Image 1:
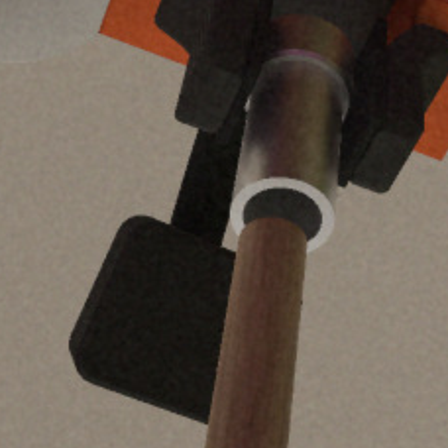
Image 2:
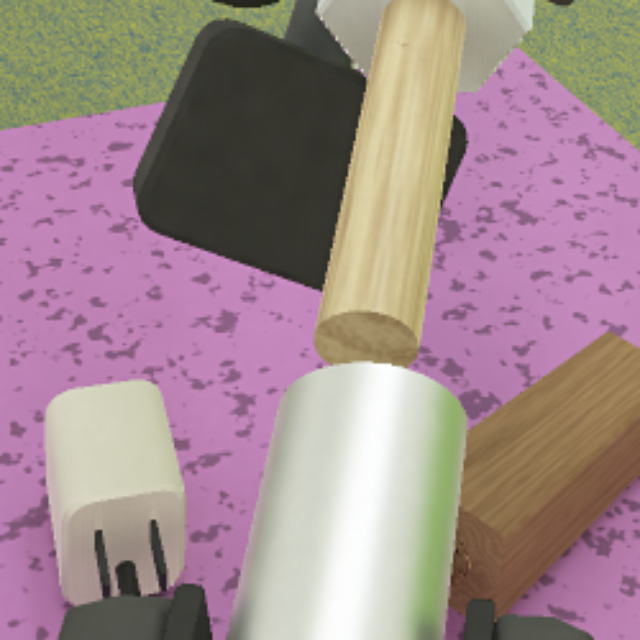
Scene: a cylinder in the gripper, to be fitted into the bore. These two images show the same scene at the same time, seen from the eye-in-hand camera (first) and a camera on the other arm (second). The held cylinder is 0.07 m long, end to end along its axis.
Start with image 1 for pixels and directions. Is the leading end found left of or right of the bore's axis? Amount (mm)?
0.8 mm left

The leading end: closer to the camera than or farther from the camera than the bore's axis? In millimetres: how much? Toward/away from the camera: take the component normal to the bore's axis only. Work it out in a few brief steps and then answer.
Leading end at (273, 242), bore at (282, 218)
Gap along the axis ≈ 10.3 mm
Pushed straight in, it lands at (279, 190)
Its miss has a component of 26.8 px closer to the camera
Scale that way ≈ 5.67 px/mm
Offset = 26.8 / 5.67 = 4.7 mm
Final answer: 4.7 mm closer
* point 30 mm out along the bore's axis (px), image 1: (261, 388)
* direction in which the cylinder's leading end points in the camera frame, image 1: [-0.02, -0.64, 0.76]
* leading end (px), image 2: (366, 344)
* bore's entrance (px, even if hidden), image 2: (373, 420)
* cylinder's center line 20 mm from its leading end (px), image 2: (397, 168)
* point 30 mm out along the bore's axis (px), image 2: (420, 138)
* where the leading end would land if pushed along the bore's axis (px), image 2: (347, 452)
